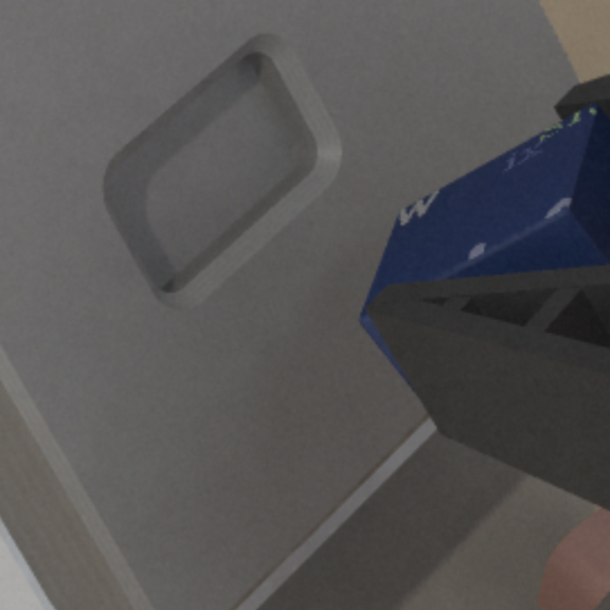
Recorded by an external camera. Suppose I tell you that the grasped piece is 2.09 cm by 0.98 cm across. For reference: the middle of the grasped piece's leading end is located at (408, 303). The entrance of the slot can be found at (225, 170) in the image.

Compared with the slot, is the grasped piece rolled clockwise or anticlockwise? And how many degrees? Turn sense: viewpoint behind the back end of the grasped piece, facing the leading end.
3 deg anticlockwise
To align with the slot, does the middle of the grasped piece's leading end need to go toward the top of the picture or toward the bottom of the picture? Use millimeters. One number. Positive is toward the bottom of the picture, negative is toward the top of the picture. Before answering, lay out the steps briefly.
Leading end at (408, 303), slot at (225, 170)
Gap along the axis ≈ 14.7 mm
Pushed straight in, it lands at (303, 305)
Its miss has a component of 138.9 px toward the bottom of the picture
Scale that way ≈ 10.45 px/mm
Offset = 138.9 / 10.45 = 13.3 mm
=> -13.3
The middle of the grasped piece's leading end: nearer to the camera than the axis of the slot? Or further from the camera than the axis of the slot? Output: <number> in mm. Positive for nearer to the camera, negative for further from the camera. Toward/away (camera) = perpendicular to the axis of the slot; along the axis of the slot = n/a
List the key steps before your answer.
Leading end at (408, 303), slot at (225, 170)
Gap along the axis ≈ 14.7 mm
Pushed straight in, it lands at (303, 305)
Its miss has a component of 71.6 px further from the camera
Scale that way ≈ 8.02 px/mm
Offset = 71.6 / 8.02 = 8.9 mm
=> -8.9
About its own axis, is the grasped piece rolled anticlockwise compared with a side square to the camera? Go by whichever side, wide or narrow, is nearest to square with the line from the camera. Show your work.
Across its leading end, its midline runs from (377, 263) to (440, 343)
Square to the camera, that would run from (382, 256) to (434, 350)
So it's rolled about 21° anticlockwise
=> yes
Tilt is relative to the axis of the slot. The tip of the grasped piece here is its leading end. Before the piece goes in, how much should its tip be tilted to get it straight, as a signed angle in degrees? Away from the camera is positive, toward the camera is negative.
+20°
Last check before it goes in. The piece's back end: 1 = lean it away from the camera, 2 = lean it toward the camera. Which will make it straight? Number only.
2
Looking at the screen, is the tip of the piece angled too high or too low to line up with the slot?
Too low
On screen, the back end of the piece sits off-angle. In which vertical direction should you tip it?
Down
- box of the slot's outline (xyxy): [107, 40, 336, 303]
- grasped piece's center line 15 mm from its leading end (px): (542, 231)
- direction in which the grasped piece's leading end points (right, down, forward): [-0.72, 0.46, 0.52]
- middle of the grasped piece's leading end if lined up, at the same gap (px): (328, 162)
